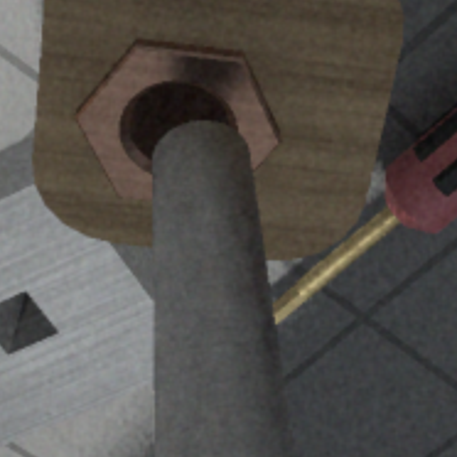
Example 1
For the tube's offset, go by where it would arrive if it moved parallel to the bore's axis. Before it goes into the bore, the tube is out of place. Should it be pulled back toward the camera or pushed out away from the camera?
Pushed out

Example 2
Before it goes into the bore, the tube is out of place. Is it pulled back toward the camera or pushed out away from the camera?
Pulled back

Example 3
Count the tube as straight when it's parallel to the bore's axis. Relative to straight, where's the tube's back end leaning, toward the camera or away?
It's leaning away from the camera.

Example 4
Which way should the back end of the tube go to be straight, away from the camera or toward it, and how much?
Toward the camera, 2 degrees.

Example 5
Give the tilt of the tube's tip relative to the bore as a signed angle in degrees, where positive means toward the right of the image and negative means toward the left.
-6°

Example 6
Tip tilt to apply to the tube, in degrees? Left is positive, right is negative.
-6°

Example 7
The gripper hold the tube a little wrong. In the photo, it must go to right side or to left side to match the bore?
Left side
